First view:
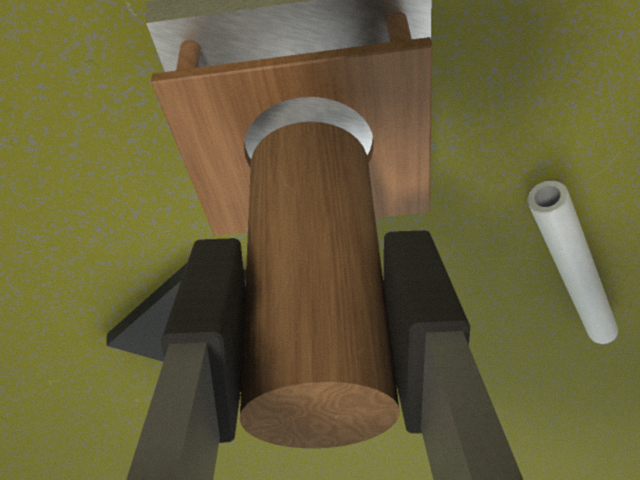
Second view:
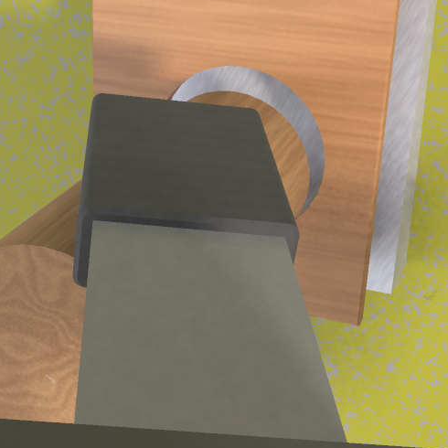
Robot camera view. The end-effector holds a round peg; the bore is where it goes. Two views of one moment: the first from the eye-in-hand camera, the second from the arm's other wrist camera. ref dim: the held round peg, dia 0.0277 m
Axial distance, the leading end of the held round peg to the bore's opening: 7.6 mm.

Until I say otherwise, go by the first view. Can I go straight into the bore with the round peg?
Yes. It's lined up and straight, so guide it straight in.
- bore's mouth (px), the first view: (309, 149)
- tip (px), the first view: (309, 167)
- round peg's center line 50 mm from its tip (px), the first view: (317, 355)
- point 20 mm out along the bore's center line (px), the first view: (311, 210)
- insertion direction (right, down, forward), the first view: [-0.05, -0.78, 0.63]
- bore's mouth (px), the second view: (237, 153)
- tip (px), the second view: (230, 169)
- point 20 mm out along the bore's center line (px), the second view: (196, 193)
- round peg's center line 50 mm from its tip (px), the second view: (98, 306)
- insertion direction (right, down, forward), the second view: [0.38, -0.37, 0.85]
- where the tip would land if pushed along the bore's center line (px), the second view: (244, 155)
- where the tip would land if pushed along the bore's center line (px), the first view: (308, 145)
